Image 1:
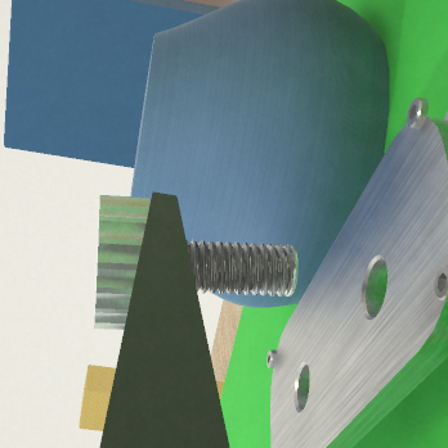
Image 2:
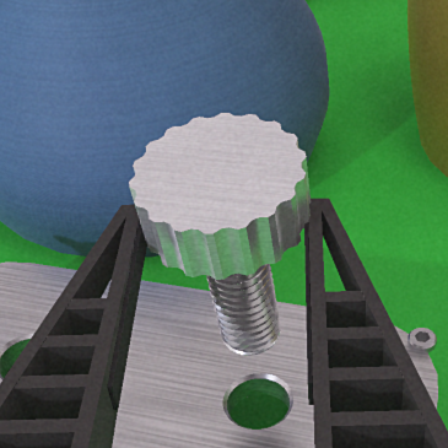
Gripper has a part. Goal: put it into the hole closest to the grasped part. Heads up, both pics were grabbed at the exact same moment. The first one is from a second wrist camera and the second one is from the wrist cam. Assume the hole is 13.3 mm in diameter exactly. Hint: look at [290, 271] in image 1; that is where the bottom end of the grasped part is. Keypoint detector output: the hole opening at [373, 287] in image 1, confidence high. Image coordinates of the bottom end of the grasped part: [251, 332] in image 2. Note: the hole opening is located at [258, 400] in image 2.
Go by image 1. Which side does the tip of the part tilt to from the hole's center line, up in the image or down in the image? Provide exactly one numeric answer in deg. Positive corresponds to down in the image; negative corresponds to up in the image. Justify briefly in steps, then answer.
Tip at [290, 271]
30 mm back along its center line: [157, 264]
If it were straight, that would be at [158, 251]
The difference has a component of 13.2 px down in the image
At about 4.57 px/mm, that's 13.2 / 4.57 = 2.9 mm
Its tail end leans asin(2.9 / 30) = 6° that way, so its tip points up in the image
=> -6

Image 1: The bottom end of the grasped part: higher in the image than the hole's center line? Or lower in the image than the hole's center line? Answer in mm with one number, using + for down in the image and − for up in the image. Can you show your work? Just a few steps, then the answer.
Tip at [290, 271], hole at [373, 287]
Gap along the axis ≈ 19.1 mm
Pushed straight in, it lands at [372, 283]
Its miss has a component of 4.1 px up in the image
Scale that way ≈ 4.41 px/mm
Offset = 4.1 / 4.41 = 0.9 mm
=> -0.9

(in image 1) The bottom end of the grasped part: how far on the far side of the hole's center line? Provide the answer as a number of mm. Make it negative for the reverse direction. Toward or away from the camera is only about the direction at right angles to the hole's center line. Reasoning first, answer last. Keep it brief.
Image 1: tip at [290, 271], hole at [373, 287]
Image 2: tip at [251, 332], hole at [258, 400]
Let g be the gap along the axis, d the offset away from image 1's camera, and s the offset downward in image 1
s ≈ -0.9 mm
In image 1 it looks 18.3 mm out along the axis: 0.93 g + 0.36 d = 18.3
In image 2 it looks 0.1 mm across the axis (right is positive): -0.54 d - 0.84 s = 0.1
Solving: g = 19.2 mm, d = 1.2 mm
=> 1.2

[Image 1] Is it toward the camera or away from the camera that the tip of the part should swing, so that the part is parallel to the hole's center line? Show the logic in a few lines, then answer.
If it were straight, the part would be seen about 76° from end-on
It's seen about 74° from end-on
Its tail end leans 76 - 74 = 2° toward the camera, so its tip points away from the camera
=> Toward
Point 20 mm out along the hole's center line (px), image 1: [288, 274]
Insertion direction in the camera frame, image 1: [0.98, 0.14, 0.12]
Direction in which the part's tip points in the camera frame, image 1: [0.99, 0.04, 0.15]
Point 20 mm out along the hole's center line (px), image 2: [251, 335]
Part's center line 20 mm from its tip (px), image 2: [237, 264]
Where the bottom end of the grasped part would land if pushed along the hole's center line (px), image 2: [257, 394]

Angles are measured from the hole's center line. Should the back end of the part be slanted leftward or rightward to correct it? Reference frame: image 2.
It should be slanted rightward.

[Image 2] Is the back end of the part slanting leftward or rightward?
It slants leftward.
